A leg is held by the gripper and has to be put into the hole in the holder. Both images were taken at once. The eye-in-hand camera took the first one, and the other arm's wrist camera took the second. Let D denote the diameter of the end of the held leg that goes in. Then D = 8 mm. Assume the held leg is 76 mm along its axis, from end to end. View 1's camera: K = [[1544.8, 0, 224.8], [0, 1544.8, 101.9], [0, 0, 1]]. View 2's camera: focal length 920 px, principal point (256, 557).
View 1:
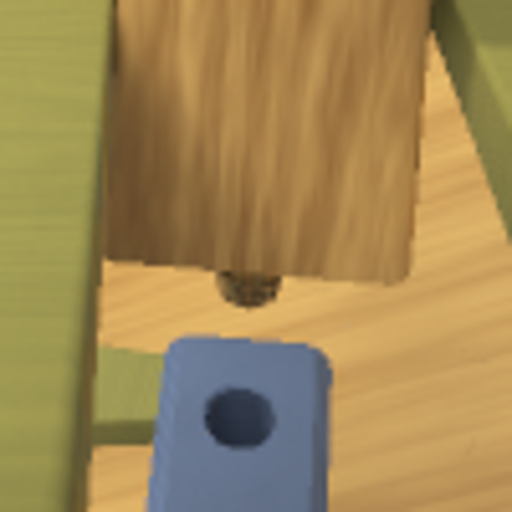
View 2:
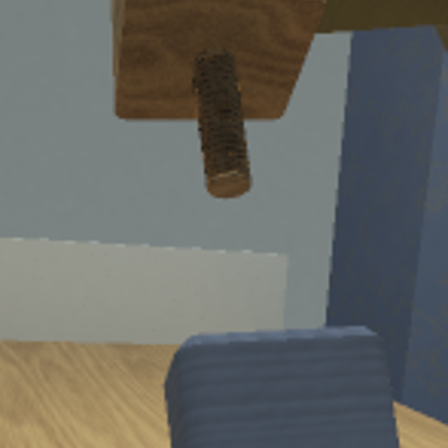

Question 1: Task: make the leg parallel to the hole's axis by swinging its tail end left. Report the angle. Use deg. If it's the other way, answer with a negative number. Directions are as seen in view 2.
0
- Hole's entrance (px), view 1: (241, 416)
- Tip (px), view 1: (248, 283)
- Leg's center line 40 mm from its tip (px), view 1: (269, 39)
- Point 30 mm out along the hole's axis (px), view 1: (253, 276)
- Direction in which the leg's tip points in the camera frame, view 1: [-0.04, 0.69, 0.72]
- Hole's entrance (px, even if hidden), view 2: (250, 351)
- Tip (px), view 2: (229, 187)
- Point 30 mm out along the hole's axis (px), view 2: (227, 181)
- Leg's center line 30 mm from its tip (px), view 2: (208, 25)
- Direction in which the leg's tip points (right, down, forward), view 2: [0.13, 0.98, -0.12]
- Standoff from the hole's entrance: 28.7 mm
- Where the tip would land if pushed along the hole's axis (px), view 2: (251, 349)
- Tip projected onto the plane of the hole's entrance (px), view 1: (237, 416)
